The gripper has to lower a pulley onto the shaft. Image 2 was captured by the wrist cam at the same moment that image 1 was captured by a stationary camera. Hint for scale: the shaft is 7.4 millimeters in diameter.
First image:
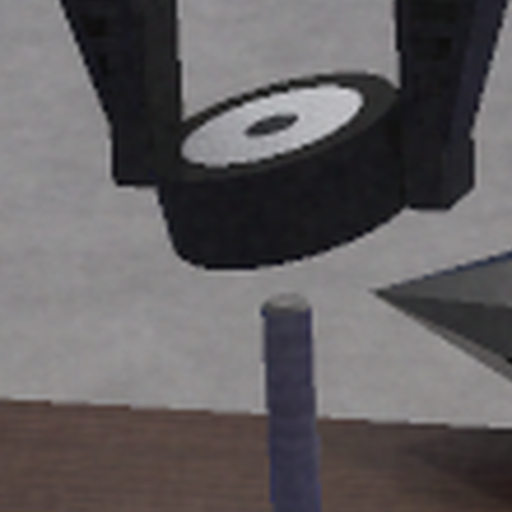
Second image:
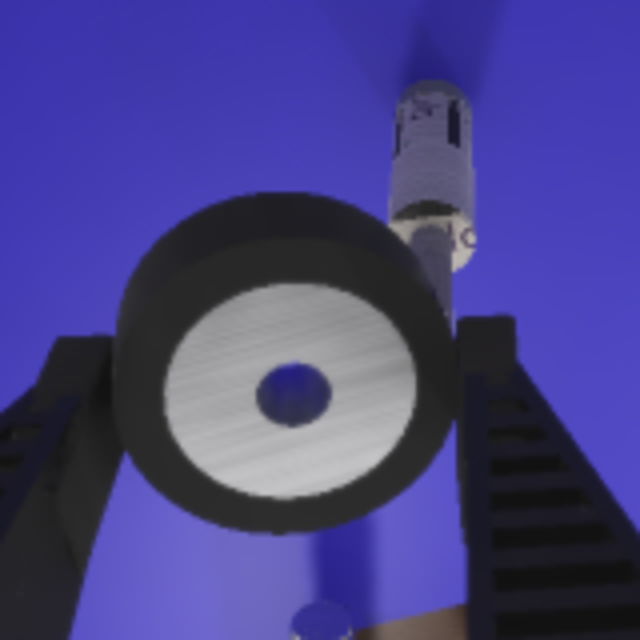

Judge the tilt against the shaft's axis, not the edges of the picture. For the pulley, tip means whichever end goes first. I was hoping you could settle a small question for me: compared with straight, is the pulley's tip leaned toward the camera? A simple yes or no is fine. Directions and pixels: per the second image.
No

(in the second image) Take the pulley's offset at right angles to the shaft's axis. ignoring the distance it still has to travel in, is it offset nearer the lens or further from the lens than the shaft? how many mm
nearer the lens, 23 mm

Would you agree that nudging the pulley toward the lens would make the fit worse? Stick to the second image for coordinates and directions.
Yes

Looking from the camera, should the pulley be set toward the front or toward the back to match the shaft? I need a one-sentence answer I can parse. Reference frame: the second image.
It should be set toward the back.

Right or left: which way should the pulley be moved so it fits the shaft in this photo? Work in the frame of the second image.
right

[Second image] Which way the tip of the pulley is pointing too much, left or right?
It points too much to the left.
